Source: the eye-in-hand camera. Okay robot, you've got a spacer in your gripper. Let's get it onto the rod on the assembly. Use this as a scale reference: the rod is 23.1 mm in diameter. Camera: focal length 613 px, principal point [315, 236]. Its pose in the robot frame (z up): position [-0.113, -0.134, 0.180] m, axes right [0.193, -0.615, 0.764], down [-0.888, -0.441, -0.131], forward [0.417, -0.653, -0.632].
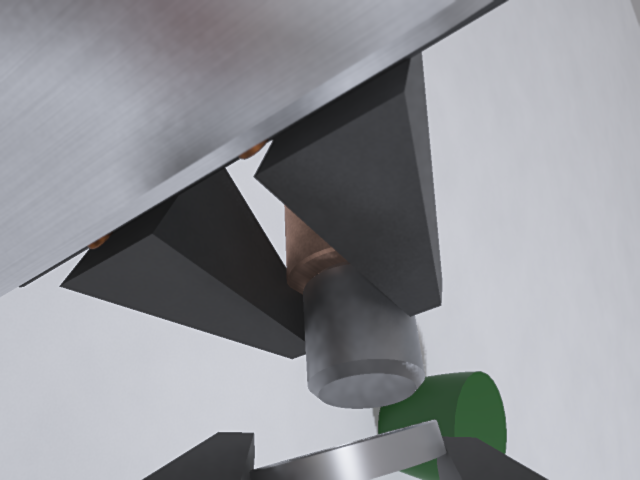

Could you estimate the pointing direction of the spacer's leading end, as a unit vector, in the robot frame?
[0.90, 0.35, -0.27]
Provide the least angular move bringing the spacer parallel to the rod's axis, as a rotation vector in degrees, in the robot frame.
[-6, 0, -18]
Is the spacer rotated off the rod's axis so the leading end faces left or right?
Left
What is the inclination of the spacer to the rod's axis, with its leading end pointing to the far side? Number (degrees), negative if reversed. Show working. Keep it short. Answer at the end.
If it were straight, the spacer would be seen about 75° from end-on
It's seen about 90° from end-on
Its tail end leans 90 - 75 = 15° to the far side, so its leading end points to the near side
=> -15
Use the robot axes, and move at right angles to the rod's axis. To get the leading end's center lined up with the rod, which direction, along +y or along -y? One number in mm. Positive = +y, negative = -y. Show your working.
Move right ≈ 5.6 mm, along [0.26, -0.55, 0.80]
Move to the far side ≈ -3.8 mm, along [-0.14, -0.84, -0.53]
y: 5.6 × -0.55 + -3.8 × -0.84 = 0.1 mm
=> 0.1
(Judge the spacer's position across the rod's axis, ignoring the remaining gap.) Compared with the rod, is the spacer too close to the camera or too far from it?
Too far
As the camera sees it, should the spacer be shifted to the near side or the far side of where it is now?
the near side
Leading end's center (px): [343, 444]
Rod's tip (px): [367, 392]
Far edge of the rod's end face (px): [367, 408]
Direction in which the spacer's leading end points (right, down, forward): [-0.25, -0.91, 0.32]
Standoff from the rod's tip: 8.5 mm
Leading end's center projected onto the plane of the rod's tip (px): [339, 401]
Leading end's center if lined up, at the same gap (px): [371, 436]
